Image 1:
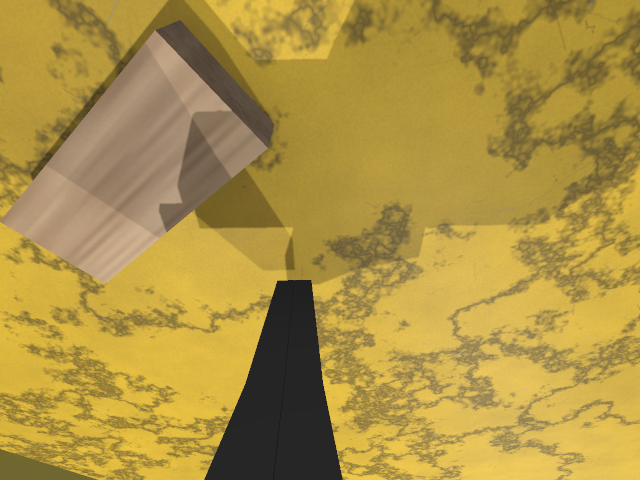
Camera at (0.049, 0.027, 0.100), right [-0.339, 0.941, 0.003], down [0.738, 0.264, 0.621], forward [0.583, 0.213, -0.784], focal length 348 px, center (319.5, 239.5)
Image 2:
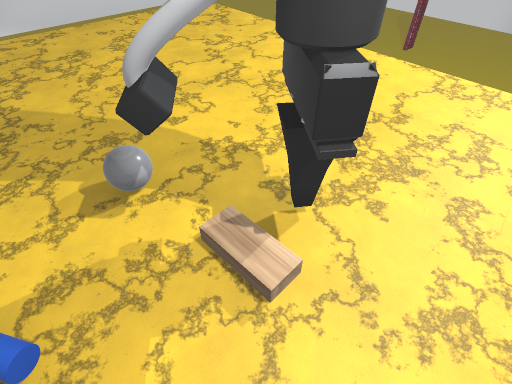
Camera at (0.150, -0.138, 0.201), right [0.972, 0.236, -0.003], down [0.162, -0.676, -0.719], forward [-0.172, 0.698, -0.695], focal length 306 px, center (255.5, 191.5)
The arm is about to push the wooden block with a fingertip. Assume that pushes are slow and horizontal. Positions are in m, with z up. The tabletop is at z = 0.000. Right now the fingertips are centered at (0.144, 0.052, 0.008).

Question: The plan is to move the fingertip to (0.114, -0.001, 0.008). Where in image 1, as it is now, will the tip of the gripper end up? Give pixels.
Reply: (155, 186)

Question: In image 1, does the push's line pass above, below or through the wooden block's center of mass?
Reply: Through it

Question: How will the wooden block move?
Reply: It slides along with almost no turn.

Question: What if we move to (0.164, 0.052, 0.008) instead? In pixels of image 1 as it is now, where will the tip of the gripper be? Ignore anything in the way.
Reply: (281, 323)
